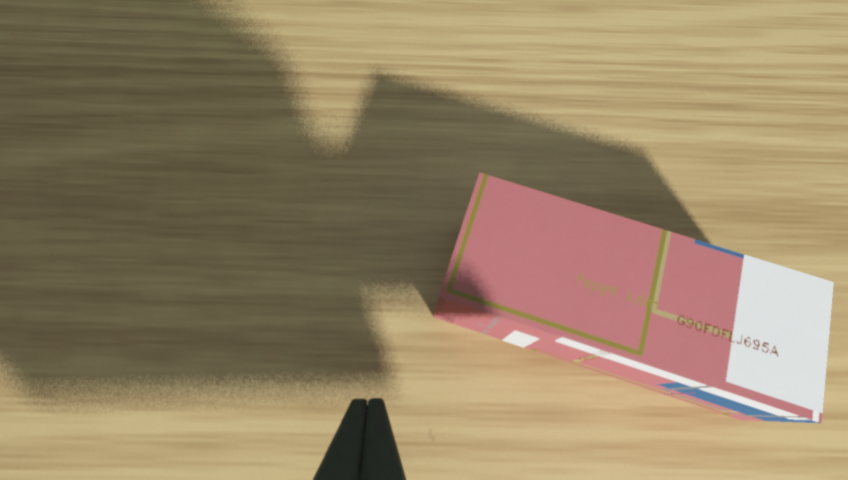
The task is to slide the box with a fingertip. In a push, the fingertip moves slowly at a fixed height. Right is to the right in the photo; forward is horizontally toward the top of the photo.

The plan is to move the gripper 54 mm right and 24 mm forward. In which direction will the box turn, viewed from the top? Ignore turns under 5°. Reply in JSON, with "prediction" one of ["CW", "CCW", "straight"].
{"prediction": "CW"}

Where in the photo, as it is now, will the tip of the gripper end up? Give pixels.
[595, 303]
